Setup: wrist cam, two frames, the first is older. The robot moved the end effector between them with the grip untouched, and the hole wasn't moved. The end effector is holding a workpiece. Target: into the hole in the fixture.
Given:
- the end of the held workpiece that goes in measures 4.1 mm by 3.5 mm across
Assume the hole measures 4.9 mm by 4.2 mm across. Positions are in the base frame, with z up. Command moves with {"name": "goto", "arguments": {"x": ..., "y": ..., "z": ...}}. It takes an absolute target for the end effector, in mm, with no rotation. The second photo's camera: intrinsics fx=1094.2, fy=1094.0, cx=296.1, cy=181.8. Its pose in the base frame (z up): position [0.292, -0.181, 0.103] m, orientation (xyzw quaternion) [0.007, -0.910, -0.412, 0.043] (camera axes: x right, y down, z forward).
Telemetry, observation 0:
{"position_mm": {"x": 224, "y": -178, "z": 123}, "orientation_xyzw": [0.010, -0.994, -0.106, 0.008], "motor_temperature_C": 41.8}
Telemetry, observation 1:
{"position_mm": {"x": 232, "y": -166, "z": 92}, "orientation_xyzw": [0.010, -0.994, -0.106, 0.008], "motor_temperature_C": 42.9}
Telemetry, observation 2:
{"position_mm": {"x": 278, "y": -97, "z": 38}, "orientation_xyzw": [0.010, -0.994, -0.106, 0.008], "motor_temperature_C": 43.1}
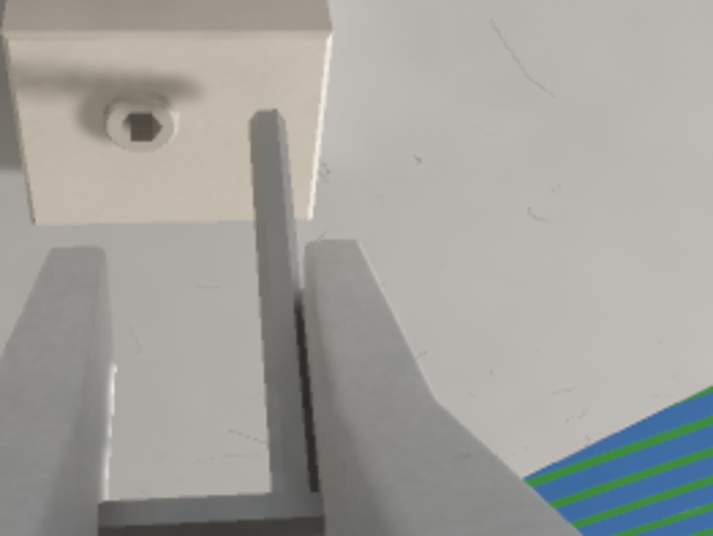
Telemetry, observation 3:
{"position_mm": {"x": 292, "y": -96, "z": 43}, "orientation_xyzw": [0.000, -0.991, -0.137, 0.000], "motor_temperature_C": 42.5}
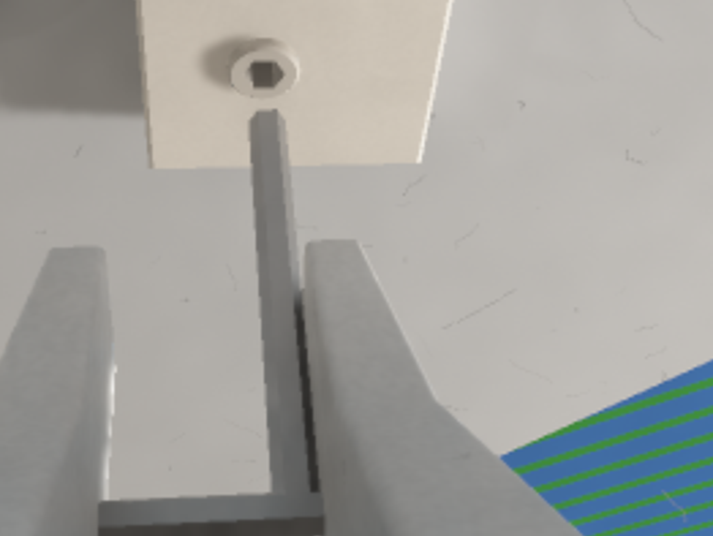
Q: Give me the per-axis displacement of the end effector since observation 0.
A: {"x": 68, "y": 82, "z": -80}
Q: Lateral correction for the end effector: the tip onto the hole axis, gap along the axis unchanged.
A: {"name": "goto", "arguments": {"x": 292, "y": -96, "z": 43}}
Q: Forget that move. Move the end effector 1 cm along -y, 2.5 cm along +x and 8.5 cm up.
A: {"name": "goto", "arguments": {"x": 317, "y": -106, "z": 128}}
